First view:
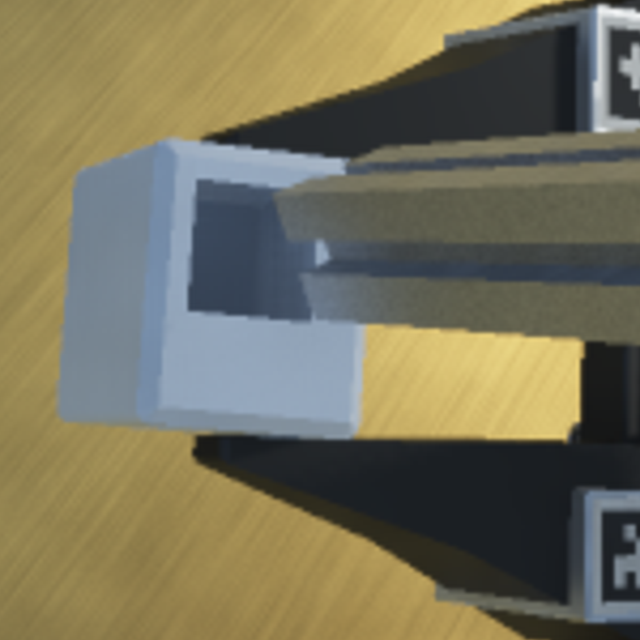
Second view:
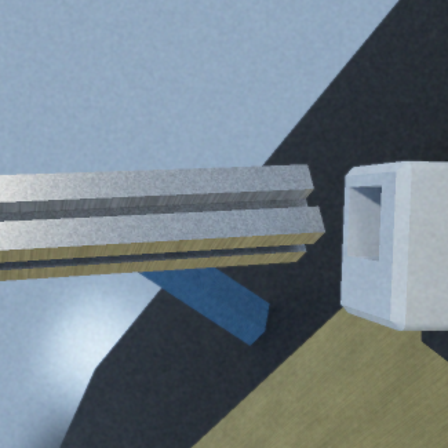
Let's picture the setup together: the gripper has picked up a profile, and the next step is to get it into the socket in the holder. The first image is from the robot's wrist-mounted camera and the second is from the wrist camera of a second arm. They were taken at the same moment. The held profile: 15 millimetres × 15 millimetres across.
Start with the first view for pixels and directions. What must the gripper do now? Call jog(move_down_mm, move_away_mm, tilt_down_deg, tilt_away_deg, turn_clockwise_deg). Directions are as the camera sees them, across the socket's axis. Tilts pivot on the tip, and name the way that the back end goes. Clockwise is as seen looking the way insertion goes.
jog(0.0, -5.5, -5, -4, 27)

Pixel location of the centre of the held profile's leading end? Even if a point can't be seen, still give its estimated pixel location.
[349, 233]

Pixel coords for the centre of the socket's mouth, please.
[254, 251]

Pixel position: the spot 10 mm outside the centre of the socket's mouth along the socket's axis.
[285, 245]

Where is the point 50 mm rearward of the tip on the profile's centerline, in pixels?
[605, 233]

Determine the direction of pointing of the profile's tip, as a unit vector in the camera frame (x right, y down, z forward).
[-0.38, -0.01, 0.92]

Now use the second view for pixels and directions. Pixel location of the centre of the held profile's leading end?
[301, 214]

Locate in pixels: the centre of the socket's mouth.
[363, 222]

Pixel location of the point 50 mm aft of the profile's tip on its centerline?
[60, 226]

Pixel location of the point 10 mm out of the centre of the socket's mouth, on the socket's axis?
[319, 221]

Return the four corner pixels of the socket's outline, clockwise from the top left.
[349, 186], [381, 185], [378, 261], [347, 255]

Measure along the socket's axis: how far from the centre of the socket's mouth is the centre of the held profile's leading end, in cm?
1.6 cm

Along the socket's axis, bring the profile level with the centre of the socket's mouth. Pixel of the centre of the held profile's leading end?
[375, 215]

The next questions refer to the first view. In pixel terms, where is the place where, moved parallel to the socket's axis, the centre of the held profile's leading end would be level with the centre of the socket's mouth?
[296, 243]
